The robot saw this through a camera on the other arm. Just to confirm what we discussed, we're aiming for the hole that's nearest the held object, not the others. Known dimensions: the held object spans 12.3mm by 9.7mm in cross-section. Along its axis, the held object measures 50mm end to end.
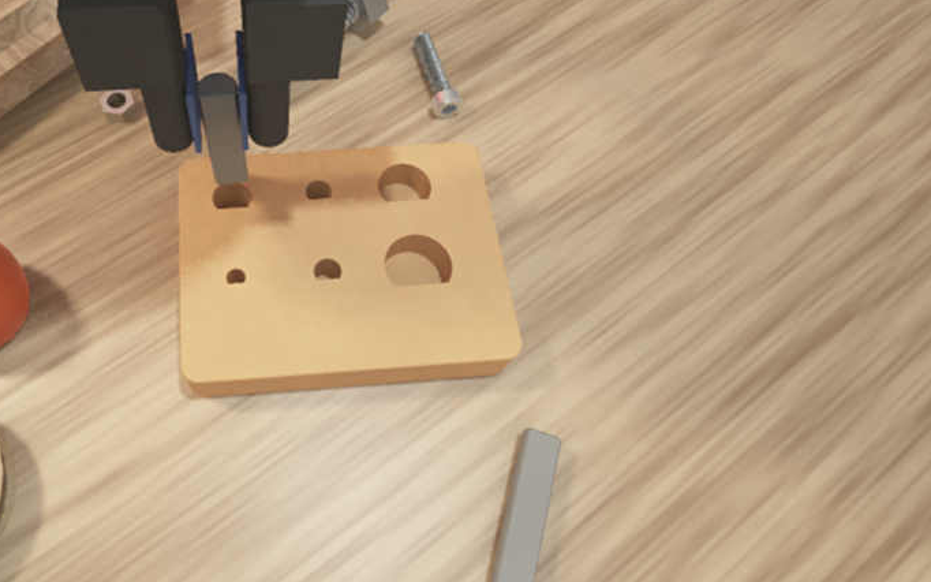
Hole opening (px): (232, 197)
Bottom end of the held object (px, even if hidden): (231, 175)
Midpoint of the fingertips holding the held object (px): (221, 121)
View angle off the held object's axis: 31°
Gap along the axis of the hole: 7.9 mm
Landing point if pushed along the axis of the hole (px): (232, 186)
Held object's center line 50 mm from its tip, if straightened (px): (219, 88)
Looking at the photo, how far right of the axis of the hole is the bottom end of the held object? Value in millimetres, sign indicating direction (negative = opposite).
0.7
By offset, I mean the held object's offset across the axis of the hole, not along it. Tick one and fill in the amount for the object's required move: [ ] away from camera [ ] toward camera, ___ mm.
Toward camera, 4.3 mm
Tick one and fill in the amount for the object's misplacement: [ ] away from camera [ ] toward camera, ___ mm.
Away from camera, 4.3 mm
